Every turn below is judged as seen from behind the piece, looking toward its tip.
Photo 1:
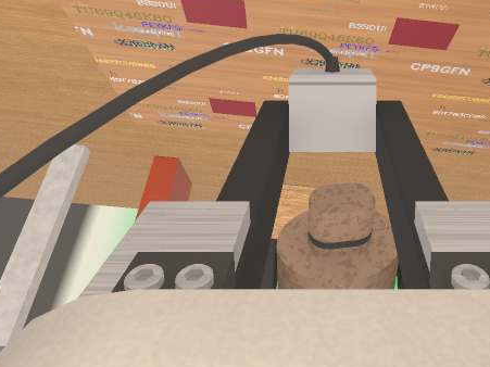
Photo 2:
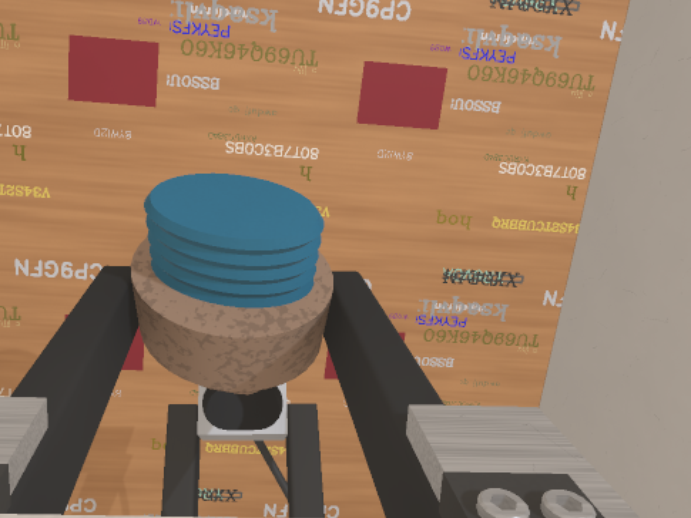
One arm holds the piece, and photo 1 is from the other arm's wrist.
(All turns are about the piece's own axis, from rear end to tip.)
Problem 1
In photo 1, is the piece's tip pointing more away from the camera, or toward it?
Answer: toward
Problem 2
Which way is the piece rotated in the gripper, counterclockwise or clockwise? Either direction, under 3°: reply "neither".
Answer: clockwise
